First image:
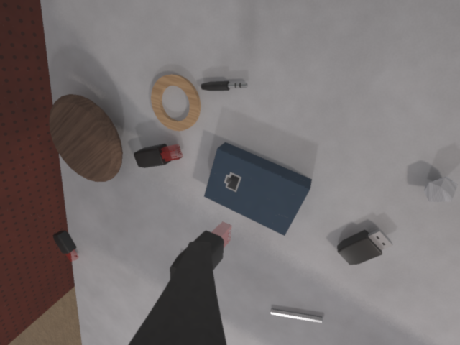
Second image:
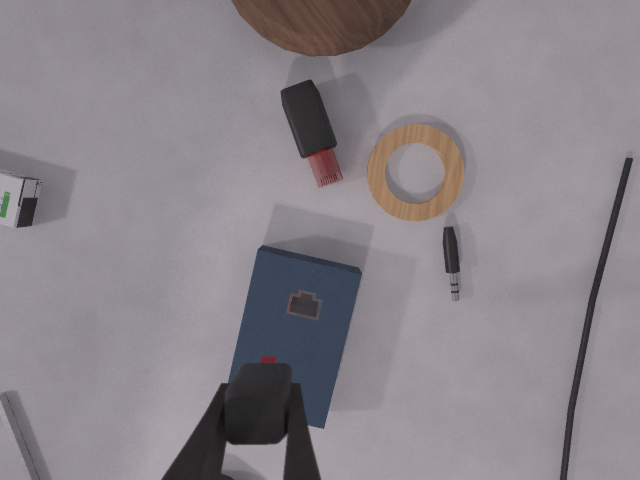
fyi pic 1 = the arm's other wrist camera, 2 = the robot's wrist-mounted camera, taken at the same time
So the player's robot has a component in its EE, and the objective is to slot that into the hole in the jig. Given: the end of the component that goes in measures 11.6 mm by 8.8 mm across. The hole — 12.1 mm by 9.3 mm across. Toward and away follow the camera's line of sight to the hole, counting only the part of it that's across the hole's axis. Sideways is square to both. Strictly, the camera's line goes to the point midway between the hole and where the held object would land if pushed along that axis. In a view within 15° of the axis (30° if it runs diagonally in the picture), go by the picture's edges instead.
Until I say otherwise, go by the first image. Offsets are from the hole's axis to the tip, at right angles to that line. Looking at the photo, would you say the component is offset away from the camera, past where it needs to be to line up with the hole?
Yes

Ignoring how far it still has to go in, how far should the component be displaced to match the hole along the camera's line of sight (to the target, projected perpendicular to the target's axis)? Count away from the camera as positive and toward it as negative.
-4.1 mm

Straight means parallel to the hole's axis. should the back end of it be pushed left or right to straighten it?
right

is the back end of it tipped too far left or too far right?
left

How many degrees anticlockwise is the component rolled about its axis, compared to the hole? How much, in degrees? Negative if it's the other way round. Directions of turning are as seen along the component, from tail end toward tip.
+13.2

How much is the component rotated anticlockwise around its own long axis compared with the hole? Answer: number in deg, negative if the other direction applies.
+13.2
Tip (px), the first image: (226, 230)
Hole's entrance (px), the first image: (233, 182)
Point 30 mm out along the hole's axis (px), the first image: (217, 201)
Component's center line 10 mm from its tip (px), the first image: (218, 239)
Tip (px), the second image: (269, 372)
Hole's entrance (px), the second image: (304, 306)
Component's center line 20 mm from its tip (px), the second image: (264, 390)
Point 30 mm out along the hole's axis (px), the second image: (301, 327)
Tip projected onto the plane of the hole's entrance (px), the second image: (280, 333)
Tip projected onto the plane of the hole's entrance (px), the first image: (247, 197)

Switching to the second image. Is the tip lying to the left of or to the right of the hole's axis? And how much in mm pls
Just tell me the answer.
7.5 mm left

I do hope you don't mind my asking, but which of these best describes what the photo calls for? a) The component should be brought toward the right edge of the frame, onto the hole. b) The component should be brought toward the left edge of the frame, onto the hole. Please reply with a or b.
a
